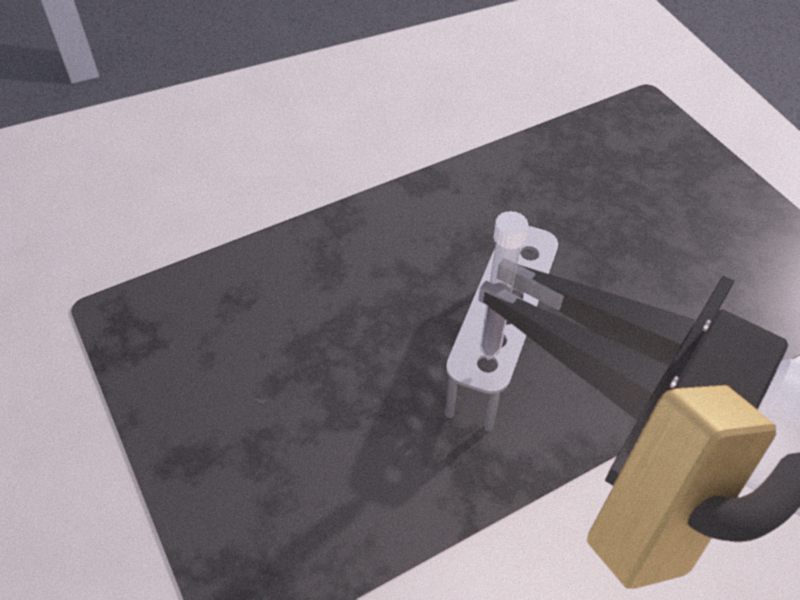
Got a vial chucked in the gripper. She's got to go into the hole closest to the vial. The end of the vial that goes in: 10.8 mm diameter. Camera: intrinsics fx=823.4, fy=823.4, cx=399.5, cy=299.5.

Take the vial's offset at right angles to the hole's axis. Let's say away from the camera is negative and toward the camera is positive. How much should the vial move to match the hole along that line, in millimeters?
-2 mm
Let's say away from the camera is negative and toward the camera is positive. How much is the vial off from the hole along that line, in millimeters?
+2 mm
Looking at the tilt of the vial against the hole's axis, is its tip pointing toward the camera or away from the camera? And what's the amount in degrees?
0°
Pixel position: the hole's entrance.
[487, 363]
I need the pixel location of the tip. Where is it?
[488, 357]
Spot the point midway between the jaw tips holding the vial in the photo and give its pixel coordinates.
[490, 279]
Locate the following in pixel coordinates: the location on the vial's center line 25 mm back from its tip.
[493, 329]
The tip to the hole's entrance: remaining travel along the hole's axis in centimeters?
0.9 cm
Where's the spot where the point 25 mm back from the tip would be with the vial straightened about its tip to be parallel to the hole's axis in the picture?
[493, 329]
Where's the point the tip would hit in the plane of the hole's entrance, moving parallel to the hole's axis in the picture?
[487, 366]
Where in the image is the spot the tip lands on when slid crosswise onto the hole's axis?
[489, 354]
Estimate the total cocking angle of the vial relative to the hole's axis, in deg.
0
